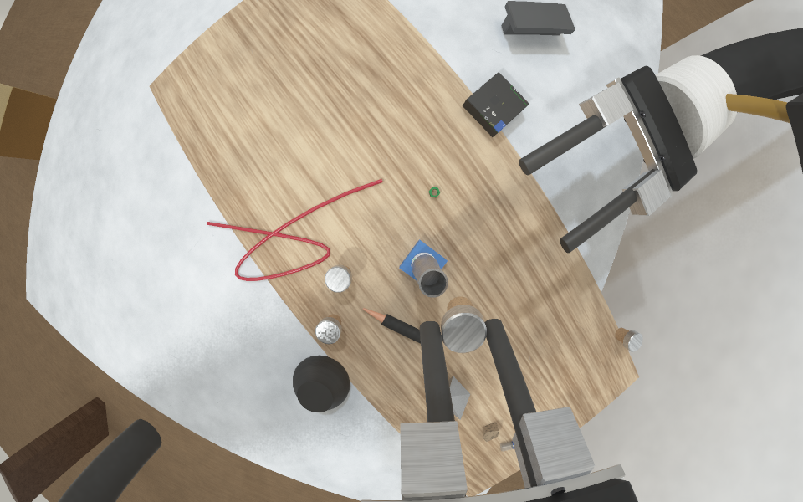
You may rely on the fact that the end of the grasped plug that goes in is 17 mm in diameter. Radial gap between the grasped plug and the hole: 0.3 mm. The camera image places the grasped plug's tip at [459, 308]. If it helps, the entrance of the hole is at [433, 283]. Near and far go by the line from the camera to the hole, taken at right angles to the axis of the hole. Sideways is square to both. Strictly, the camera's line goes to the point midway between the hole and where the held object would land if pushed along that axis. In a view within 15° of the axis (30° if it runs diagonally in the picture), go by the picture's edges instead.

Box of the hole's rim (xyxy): [420, 270, 446, 295]
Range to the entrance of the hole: 23.0 cm
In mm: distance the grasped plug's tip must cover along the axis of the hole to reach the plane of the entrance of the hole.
Hard to tell from nearly end-on: probably 20 to 44 mm. A side view would help.
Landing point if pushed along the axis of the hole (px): [451, 296]
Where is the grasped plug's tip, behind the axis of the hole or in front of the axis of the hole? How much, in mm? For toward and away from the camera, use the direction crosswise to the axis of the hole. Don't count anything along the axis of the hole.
Behind, 15 mm
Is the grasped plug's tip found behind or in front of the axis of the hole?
Behind
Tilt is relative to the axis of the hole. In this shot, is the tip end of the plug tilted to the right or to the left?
It's tilted to the right.
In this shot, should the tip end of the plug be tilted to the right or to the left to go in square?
It should be tilted to the left.
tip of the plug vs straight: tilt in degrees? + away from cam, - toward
-3°
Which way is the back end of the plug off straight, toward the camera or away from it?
Away from the camera, by 3°.
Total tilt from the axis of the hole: 9 deg
